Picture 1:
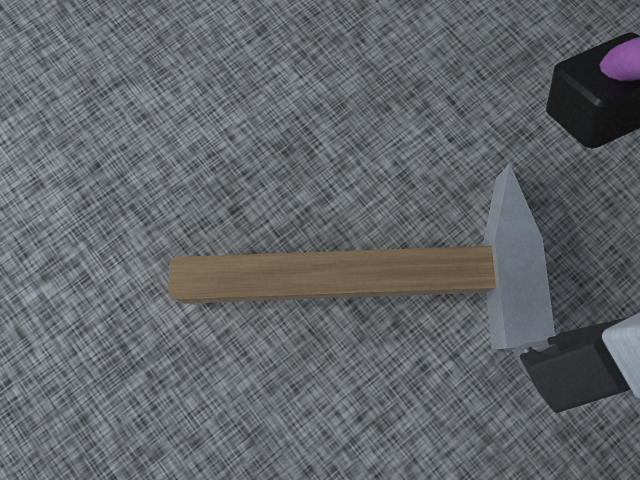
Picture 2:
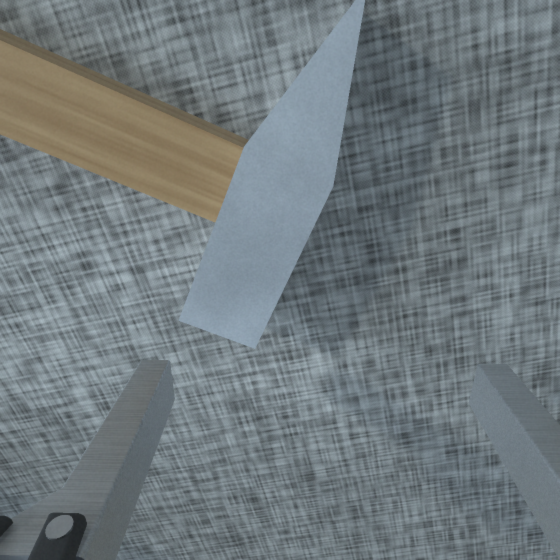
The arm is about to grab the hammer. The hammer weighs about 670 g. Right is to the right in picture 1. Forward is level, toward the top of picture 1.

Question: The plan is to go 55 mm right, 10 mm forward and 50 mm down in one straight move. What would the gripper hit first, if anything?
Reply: The hammer
